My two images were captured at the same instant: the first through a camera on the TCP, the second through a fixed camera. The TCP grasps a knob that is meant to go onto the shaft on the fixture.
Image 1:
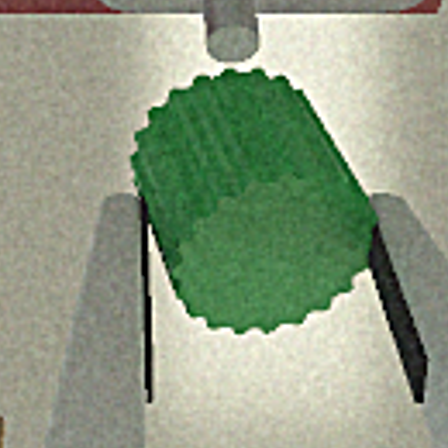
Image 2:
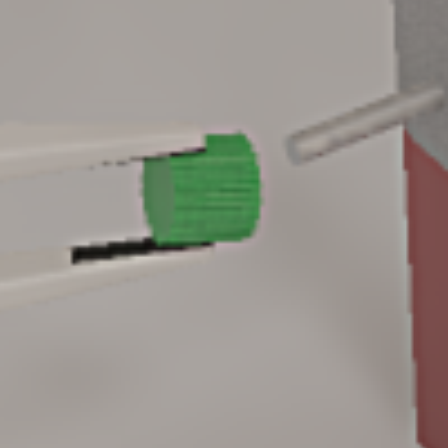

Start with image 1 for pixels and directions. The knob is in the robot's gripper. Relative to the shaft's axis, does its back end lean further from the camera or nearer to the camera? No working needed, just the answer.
nearer
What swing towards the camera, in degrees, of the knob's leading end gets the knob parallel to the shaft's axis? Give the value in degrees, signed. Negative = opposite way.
11
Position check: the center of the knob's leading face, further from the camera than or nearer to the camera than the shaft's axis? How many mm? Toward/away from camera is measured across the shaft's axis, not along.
further, 2.7 mm
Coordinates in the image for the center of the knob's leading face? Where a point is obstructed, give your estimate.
(223, 146)
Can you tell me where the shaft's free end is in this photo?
(233, 45)
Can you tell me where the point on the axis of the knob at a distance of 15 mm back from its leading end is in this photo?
(261, 225)
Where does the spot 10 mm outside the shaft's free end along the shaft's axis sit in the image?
(238, 101)
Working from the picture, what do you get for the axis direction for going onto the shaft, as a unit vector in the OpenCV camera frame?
[0.00, -0.72, 0.70]
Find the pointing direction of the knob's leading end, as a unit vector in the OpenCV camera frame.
[-0.23, -0.54, 0.81]
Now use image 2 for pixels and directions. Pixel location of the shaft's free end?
(292, 151)
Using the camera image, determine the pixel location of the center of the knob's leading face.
(243, 186)
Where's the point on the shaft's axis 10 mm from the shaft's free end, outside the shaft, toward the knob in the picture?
(254, 166)
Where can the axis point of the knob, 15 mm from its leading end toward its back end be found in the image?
(180, 189)
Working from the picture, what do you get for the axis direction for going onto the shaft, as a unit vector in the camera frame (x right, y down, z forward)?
[0.89, -0.34, 0.31]
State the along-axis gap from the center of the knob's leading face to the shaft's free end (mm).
14.9 mm
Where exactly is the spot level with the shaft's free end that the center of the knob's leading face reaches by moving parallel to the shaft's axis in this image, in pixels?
(299, 164)
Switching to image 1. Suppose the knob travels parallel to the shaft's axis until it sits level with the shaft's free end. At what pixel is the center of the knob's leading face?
(217, 60)
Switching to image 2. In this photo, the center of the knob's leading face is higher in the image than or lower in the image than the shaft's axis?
lower
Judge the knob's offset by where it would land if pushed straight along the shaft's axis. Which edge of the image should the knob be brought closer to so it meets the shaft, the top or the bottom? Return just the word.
top
